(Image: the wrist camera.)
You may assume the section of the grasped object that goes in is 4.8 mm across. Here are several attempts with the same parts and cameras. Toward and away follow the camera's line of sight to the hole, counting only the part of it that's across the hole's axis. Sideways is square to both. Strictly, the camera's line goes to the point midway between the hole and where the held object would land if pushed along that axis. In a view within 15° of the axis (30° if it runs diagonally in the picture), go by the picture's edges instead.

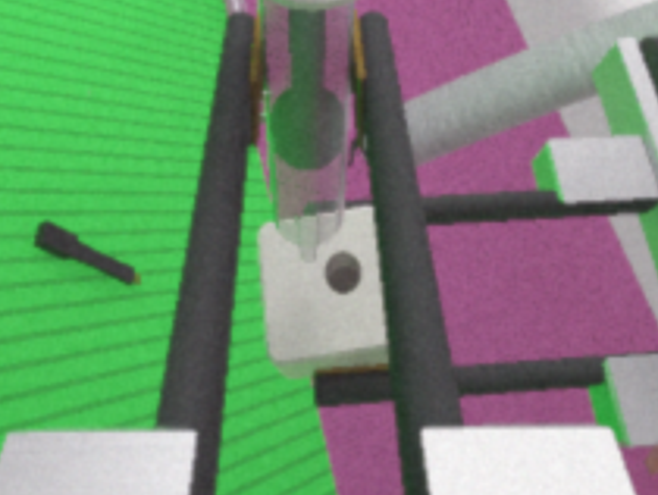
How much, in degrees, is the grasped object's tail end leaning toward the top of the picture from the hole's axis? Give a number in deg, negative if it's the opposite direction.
13
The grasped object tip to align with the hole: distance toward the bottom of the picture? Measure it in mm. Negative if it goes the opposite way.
1.9
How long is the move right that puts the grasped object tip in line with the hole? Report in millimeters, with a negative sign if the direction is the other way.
7.0

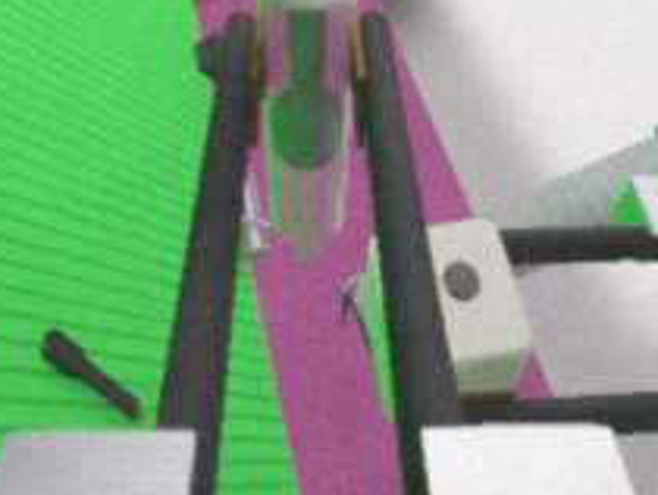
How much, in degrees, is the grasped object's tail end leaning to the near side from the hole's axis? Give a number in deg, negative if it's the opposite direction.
0
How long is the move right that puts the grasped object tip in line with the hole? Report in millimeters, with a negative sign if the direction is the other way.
33.0

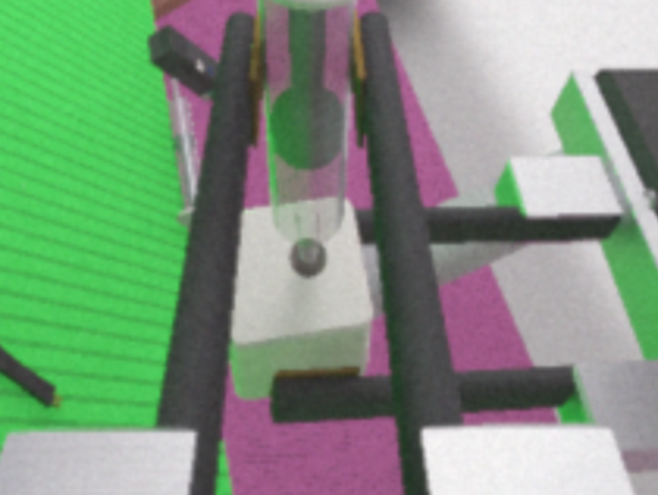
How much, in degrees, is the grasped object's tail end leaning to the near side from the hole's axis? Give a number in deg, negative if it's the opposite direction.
0
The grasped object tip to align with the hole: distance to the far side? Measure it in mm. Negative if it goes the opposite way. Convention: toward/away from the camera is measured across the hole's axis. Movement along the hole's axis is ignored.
0.0
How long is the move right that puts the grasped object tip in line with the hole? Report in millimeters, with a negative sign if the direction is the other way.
0.0

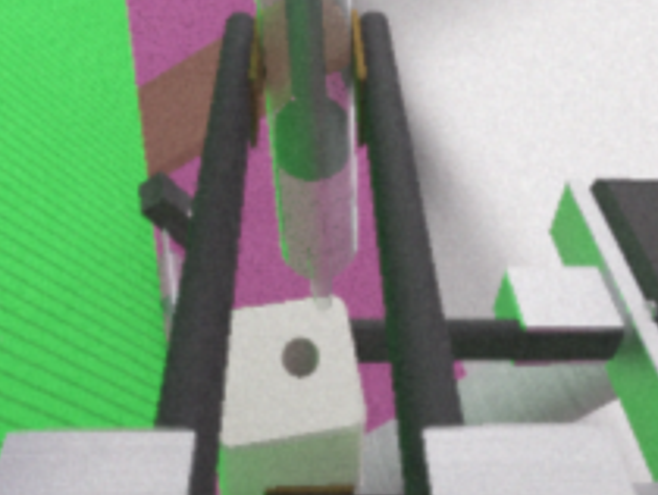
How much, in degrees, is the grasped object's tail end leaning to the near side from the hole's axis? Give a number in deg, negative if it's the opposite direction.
3
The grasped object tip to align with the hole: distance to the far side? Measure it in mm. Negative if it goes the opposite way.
-0.2
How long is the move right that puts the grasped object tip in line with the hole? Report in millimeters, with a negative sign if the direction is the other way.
-4.7

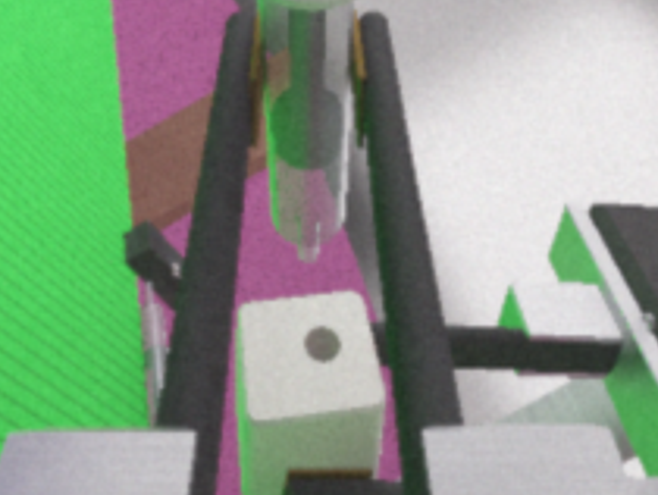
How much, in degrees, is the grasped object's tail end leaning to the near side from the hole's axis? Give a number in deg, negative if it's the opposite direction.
17
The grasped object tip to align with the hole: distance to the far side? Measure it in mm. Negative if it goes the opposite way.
-0.7
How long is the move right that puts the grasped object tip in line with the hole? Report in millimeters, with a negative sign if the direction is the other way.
4.3

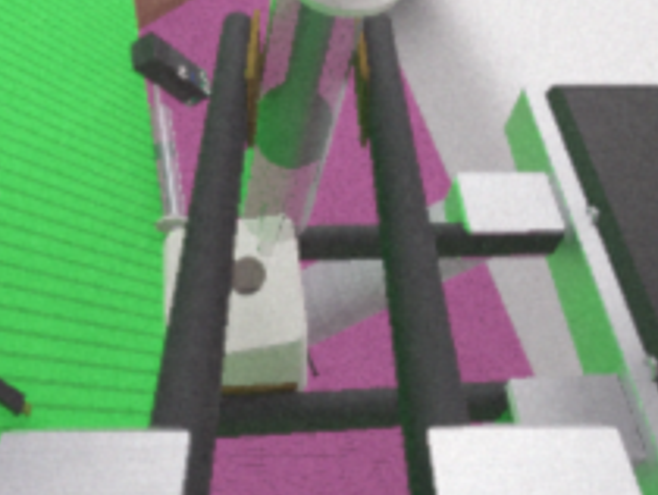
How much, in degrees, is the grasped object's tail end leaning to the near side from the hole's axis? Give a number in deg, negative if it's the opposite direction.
2
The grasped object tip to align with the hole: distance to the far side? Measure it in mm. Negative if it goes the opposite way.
-0.9
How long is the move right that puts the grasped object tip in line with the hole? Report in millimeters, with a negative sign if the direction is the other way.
-4.5

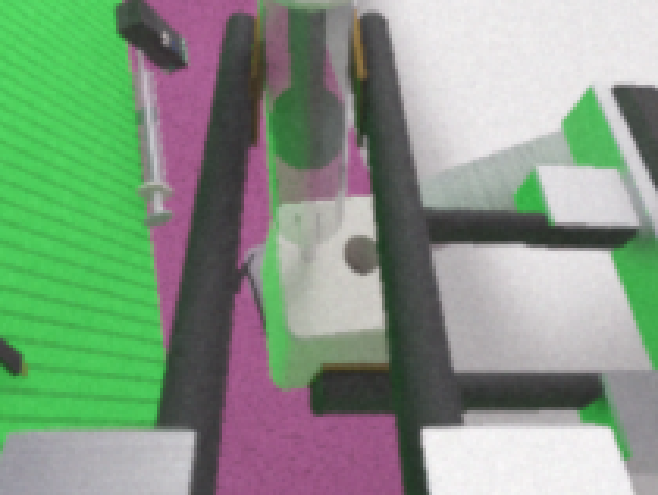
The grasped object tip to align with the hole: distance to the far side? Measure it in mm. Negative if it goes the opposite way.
4.9
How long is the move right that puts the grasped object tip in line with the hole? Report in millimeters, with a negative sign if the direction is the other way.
10.7

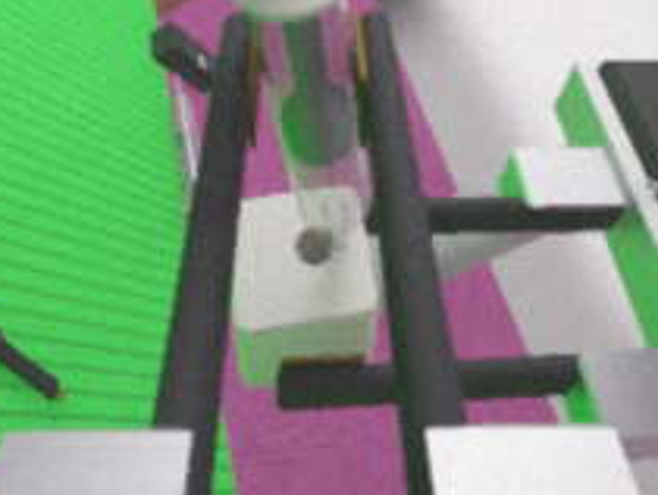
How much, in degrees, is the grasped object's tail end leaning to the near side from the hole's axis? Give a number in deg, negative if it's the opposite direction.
2
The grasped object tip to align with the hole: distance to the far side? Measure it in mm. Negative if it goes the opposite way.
-0.9
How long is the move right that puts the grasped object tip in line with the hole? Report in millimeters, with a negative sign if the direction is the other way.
-5.7
